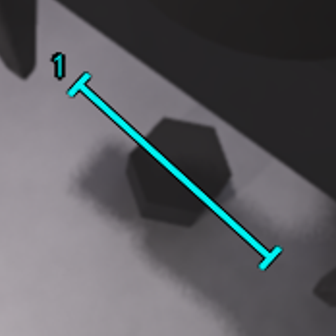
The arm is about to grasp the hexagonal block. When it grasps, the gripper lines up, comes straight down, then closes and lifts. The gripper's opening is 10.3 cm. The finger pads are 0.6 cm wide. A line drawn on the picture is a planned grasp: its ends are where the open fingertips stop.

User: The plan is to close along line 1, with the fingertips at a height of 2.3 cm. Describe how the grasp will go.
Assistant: It's held firmly, and lifts cleanly.
